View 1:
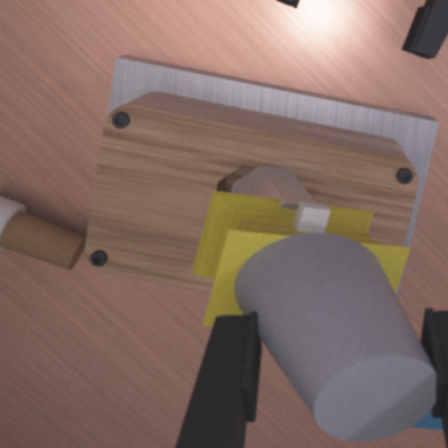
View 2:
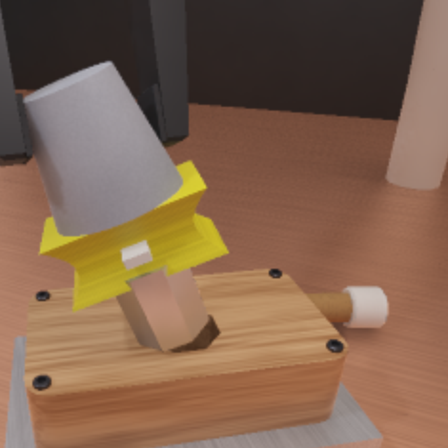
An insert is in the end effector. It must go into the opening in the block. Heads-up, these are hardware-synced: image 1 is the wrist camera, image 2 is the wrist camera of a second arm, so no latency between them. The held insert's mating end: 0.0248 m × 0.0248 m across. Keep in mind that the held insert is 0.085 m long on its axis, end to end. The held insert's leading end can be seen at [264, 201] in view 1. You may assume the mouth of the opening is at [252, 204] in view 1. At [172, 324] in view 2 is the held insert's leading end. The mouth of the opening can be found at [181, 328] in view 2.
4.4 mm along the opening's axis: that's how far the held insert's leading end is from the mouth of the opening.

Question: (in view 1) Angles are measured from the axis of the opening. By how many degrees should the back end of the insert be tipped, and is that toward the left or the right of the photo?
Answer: 21°, toward the left.
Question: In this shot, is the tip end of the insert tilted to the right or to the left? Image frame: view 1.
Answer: It's tilted to the left.
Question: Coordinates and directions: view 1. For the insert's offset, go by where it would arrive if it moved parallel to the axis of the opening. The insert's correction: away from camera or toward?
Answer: Away from the camera.
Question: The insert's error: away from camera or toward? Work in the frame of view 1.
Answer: Toward the camera.
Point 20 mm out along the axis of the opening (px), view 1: [244, 228]
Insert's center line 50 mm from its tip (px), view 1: [315, 289]
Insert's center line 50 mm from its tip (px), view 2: [116, 198]
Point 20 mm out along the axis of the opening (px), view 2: [182, 279]
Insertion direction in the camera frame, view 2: [0.00, 0.87, 0.49]
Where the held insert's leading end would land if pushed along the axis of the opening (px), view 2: [172, 335]
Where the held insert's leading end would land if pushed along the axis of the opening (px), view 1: [265, 196]
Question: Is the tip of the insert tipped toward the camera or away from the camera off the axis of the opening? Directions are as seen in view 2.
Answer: Away
